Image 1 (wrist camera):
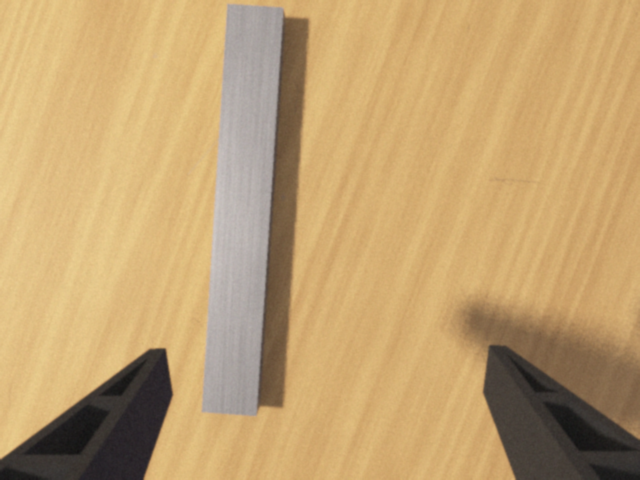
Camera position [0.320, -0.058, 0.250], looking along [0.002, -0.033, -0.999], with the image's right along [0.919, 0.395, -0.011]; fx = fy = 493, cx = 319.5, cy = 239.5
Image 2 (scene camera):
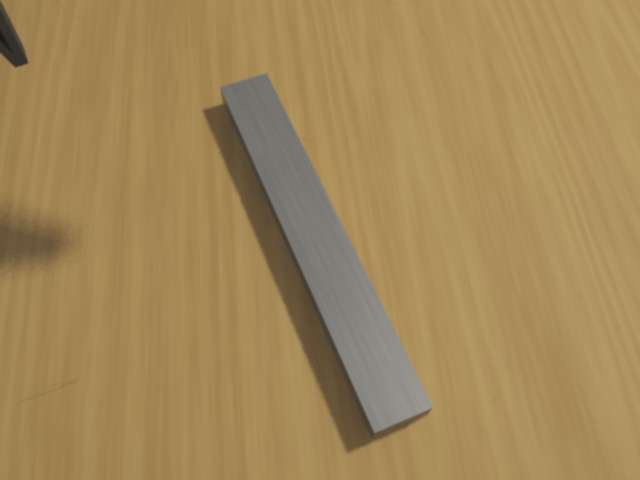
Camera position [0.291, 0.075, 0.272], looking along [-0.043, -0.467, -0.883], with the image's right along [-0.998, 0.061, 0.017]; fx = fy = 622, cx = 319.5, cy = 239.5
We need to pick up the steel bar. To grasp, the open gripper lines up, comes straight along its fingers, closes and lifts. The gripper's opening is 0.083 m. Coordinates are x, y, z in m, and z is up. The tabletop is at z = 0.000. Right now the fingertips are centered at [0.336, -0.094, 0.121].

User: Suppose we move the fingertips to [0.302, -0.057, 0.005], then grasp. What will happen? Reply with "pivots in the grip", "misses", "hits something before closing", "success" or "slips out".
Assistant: success

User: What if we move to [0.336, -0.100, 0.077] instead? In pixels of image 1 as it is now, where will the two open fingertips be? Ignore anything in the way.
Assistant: [202, 350] and [437, 348]

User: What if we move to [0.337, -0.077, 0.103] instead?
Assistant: [215, 305] and [492, 302]

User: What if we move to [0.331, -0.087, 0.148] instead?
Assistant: [121, 372] and [518, 368]

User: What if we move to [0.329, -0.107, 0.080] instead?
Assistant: [173, 363] and [412, 361]

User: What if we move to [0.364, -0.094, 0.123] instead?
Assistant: [266, 415] and [586, 413]

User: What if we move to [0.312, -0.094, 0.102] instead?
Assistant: [119, 322] and [394, 320]

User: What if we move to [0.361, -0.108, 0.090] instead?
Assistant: [252, 412] and [506, 410]

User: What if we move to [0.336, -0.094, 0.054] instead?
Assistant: [222, 321] and [430, 319]
